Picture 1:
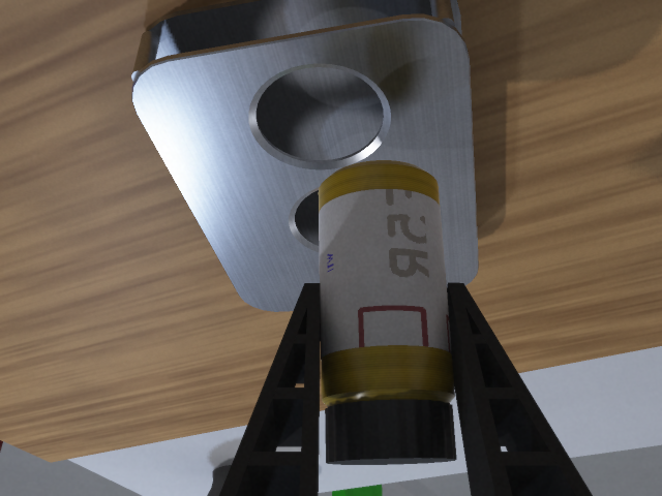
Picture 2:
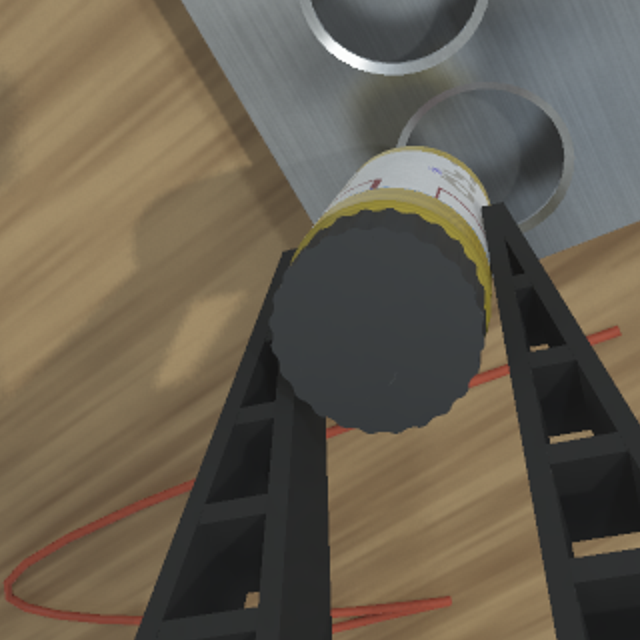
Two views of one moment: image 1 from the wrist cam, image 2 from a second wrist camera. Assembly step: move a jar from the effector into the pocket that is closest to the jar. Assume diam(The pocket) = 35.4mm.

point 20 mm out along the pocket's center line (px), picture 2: (490, 208)
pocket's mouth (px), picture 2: (483, 165)
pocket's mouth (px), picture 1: (319, 121)
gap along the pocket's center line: 2.2 cm
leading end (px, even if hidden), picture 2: (415, 219)
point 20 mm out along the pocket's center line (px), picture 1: (319, 174)
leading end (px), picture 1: (377, 183)
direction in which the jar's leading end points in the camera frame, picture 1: [-0.02, -0.94, 0.34]
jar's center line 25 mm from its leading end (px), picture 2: (404, 250)

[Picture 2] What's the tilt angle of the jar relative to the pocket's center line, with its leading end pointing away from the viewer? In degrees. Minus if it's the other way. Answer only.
16

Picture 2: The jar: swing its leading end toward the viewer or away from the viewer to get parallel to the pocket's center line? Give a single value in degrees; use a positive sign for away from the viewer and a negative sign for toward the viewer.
-16
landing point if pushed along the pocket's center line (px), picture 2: (415, 172)
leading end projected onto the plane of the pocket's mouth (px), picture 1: (373, 126)

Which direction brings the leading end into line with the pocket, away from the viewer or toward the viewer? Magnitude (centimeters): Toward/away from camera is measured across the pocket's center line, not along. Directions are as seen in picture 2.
0.0 cm

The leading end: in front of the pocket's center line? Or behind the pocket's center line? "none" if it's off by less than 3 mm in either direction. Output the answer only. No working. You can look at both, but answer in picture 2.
none
